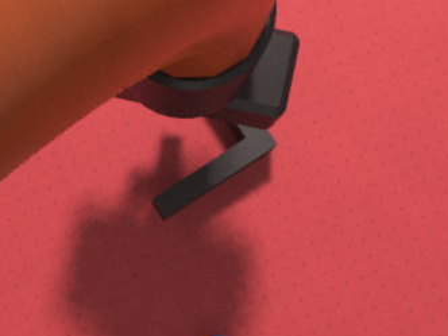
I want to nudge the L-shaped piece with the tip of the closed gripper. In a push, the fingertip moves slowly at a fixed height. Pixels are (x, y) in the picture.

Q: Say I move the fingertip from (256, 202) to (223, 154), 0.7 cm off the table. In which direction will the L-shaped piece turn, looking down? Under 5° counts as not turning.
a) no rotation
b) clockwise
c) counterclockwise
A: a
